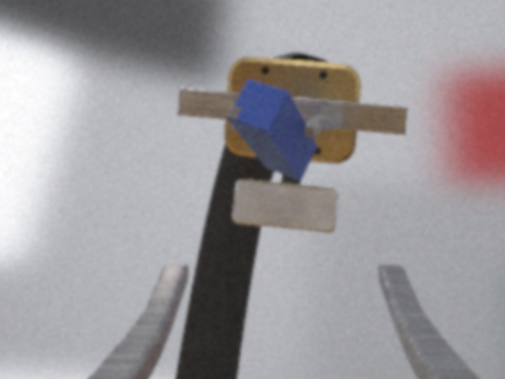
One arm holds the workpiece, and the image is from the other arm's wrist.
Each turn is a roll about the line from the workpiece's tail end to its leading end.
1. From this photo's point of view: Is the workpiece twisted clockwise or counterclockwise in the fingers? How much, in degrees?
20° clockwise

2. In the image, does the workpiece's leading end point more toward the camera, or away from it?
toward

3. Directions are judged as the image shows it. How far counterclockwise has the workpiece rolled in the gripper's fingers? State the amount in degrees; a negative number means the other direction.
-20

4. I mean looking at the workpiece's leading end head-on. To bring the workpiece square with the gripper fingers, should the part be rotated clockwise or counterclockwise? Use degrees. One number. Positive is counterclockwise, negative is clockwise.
20

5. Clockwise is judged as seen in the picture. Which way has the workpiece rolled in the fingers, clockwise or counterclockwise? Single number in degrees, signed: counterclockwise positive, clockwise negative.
-20
